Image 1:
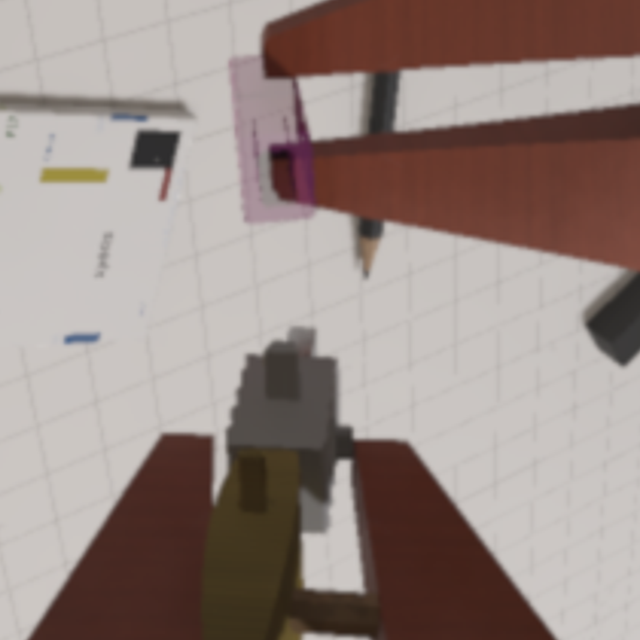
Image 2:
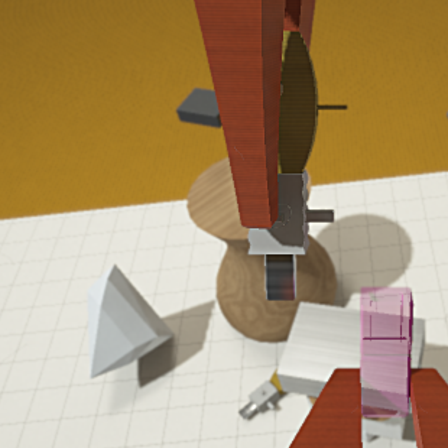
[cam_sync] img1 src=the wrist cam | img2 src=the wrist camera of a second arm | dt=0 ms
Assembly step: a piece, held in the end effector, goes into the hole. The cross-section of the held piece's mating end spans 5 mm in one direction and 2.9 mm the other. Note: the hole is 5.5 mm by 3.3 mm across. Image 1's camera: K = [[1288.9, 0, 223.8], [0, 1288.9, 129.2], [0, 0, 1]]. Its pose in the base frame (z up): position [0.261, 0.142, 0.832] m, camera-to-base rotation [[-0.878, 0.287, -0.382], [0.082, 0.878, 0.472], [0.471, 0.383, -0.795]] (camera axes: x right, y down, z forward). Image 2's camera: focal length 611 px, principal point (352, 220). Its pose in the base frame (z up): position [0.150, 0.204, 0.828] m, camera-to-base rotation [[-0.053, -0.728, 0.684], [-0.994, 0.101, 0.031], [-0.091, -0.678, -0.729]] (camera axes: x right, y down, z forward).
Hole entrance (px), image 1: (277, 178)
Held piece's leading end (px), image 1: (303, 347)
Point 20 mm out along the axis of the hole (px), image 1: (294, 283)
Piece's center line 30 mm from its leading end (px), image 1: (262, 559)
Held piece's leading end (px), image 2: (281, 297)
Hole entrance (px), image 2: (386, 295)
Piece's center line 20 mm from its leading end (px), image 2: (278, 182)
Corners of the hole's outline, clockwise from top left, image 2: (370, 291), (401, 291), (403, 300), (371, 300)
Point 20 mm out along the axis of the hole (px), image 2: (389, 186)
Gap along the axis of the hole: 0.4 mm
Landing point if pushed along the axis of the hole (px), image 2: (281, 299)
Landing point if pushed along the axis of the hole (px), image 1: (303, 345)
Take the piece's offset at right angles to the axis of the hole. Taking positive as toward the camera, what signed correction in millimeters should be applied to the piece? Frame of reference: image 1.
+18.2 mm
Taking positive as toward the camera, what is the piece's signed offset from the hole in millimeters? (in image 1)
-18.2 mm
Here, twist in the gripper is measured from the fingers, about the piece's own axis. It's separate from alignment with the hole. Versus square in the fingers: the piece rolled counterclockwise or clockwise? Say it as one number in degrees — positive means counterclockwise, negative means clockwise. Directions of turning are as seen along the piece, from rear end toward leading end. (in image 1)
5
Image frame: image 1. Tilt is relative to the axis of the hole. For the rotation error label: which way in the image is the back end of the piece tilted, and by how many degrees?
Left, 11°
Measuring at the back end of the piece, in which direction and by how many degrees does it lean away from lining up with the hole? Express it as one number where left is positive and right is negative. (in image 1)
+11°
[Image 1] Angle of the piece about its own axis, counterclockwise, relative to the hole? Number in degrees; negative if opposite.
-1
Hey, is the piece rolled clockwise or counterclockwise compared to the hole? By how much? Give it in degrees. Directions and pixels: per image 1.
Clockwise, 1°
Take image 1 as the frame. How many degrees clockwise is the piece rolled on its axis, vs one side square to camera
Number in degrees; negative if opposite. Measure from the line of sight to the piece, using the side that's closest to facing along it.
-11
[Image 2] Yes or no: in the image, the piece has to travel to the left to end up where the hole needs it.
No
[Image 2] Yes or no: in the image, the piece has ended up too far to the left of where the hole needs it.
Yes
